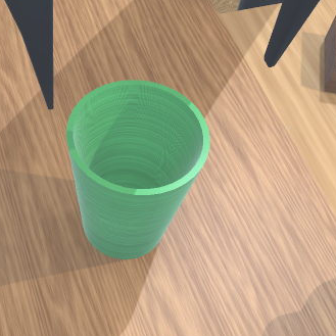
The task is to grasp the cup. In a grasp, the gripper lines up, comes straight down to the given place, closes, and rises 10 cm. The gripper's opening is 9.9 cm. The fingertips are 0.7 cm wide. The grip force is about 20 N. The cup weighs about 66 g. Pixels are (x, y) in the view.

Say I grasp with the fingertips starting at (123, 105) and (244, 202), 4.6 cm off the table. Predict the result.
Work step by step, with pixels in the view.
Way in: clear.
The fingers overlap it by 5.0 cm from their tips.
They only catch its edge, so the first finger pushes it aside.
Answer: A finger catches its edge, and pushes it aside.
